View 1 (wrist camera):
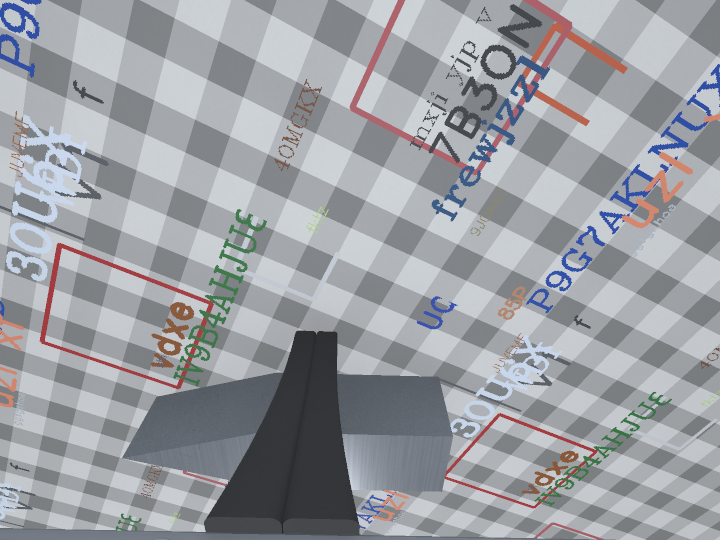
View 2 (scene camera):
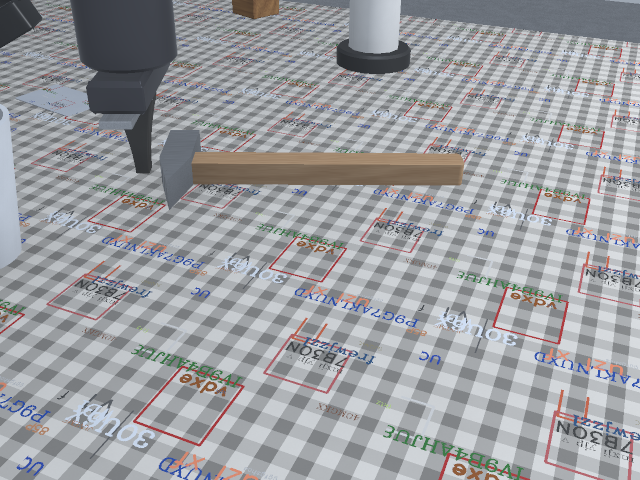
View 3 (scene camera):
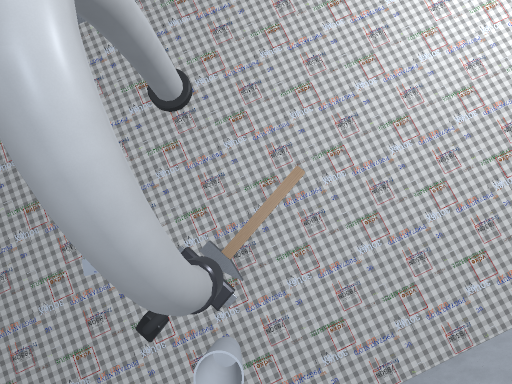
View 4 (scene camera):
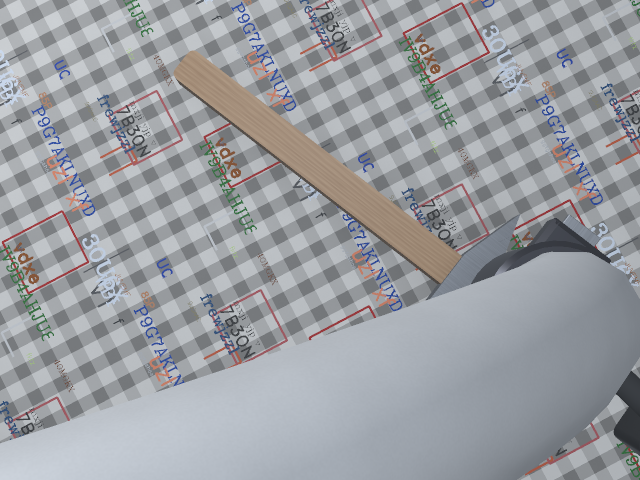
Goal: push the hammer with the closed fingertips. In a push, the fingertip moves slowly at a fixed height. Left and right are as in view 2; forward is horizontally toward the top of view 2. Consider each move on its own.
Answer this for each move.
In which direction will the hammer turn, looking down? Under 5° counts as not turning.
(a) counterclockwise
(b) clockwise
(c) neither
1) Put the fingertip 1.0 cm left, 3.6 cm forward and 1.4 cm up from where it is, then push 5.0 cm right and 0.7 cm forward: b
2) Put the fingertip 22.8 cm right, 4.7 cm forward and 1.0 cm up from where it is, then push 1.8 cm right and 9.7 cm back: b
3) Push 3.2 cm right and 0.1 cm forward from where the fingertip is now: c
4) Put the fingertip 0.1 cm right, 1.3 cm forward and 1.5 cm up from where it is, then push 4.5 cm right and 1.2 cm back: c
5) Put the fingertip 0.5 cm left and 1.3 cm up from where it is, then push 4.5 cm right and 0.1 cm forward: c
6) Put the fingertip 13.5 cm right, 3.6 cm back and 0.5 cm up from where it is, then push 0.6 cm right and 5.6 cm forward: a
